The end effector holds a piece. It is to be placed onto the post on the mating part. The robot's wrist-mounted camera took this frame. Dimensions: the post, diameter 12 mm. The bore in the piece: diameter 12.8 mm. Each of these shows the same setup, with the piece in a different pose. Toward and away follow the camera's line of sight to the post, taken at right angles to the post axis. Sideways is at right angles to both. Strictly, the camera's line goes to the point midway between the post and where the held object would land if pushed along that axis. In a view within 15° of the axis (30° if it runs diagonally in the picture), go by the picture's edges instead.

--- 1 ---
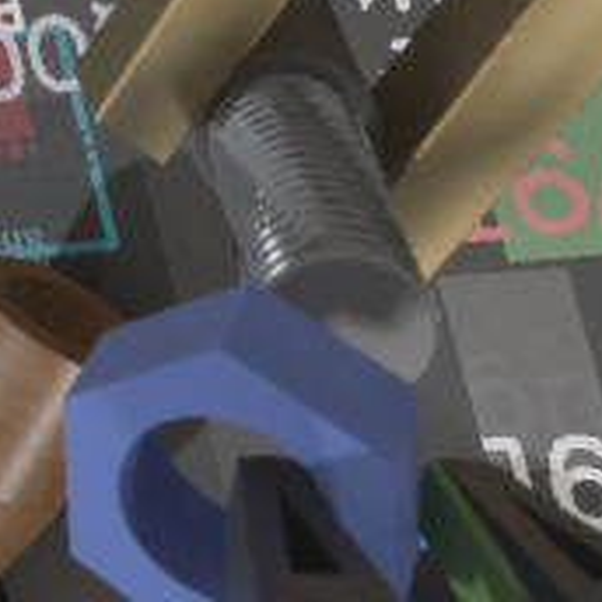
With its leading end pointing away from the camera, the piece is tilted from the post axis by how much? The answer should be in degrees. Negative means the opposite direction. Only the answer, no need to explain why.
6

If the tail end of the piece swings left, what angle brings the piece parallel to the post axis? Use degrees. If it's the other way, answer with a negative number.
-16

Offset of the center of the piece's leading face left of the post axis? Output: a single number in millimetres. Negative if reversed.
7.1

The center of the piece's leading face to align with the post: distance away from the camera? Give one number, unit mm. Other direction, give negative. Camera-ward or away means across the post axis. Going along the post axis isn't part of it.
-2.7
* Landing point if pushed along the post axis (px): [245, 378]

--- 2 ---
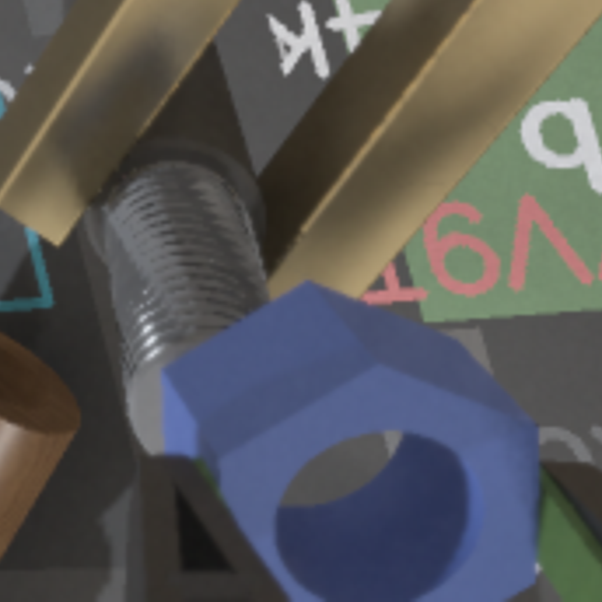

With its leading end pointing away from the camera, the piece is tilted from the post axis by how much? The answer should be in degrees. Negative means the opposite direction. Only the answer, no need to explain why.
-6

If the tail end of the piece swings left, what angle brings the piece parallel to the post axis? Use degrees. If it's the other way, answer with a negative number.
14

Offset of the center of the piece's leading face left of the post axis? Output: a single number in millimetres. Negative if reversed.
-5.8

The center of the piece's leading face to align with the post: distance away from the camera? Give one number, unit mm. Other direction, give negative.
3.5
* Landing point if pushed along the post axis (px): [289, 361]

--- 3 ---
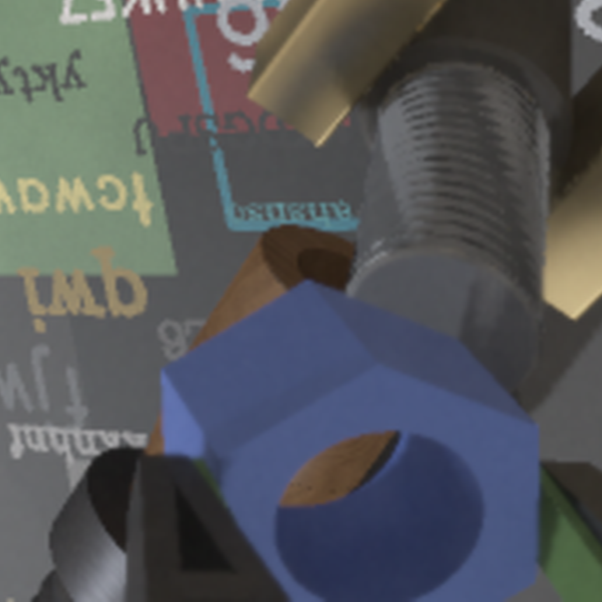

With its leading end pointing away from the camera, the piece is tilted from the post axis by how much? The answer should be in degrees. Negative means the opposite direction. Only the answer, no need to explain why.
3

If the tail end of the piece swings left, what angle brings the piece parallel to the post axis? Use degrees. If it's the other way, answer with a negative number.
29

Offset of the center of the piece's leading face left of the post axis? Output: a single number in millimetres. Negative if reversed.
6.8

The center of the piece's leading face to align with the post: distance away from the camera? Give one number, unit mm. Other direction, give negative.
-6.7
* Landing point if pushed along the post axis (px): [315, 386]

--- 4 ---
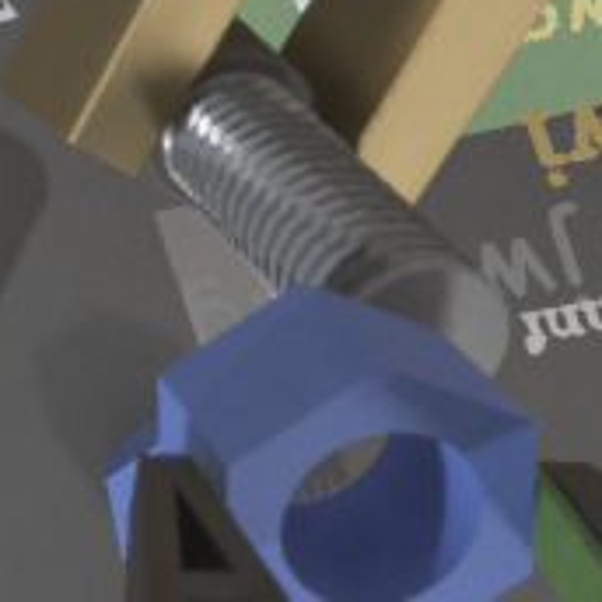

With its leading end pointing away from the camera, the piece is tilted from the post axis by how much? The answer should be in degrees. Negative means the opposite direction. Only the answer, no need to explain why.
-2

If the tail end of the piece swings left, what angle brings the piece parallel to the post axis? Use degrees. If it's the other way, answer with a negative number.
2

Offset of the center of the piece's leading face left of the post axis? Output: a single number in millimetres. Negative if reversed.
10.0
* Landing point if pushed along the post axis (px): [285, 406]

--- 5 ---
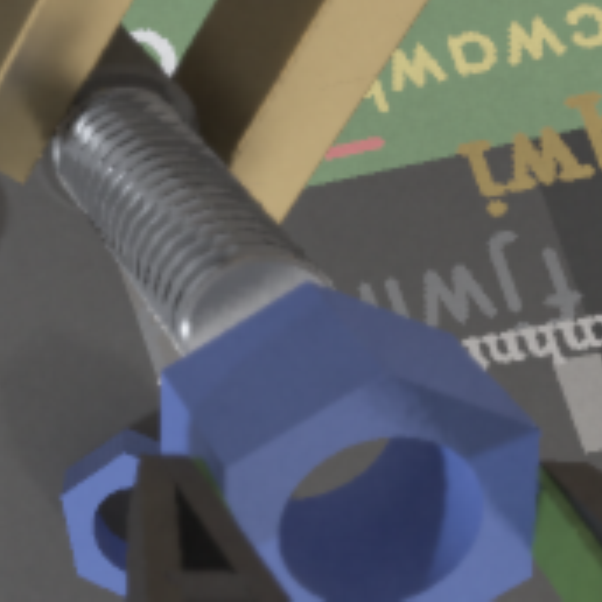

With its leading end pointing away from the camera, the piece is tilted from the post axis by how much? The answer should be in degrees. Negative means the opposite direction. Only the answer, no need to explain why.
-5

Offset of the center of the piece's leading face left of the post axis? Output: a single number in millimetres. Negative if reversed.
1.7

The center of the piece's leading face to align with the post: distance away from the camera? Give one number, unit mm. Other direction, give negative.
1.6
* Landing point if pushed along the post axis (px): [231, 326]
